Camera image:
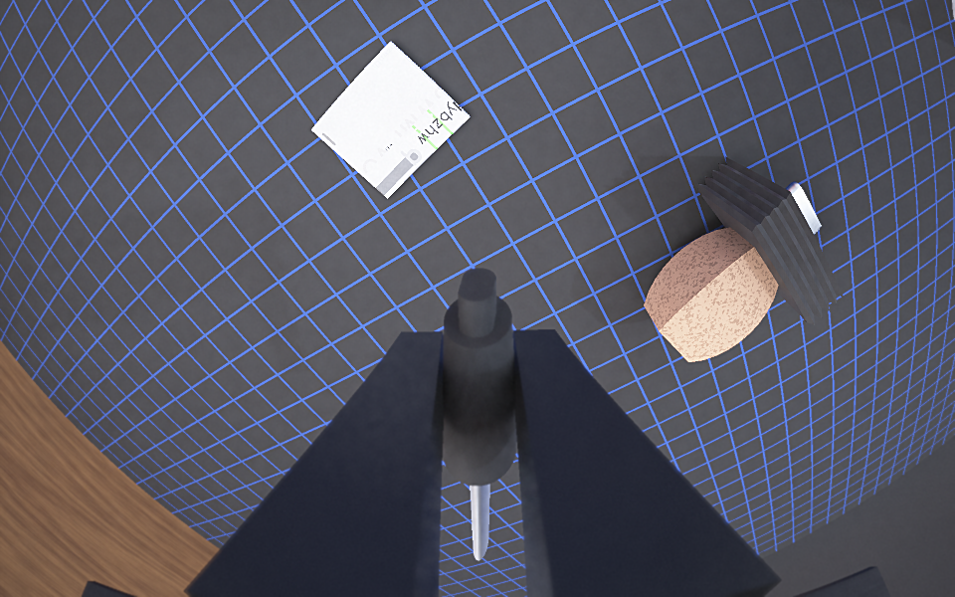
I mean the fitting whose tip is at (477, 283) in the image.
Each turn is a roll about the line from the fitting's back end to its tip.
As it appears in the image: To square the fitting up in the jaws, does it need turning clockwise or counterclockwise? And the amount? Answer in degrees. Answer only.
Counterclockwise, 8°
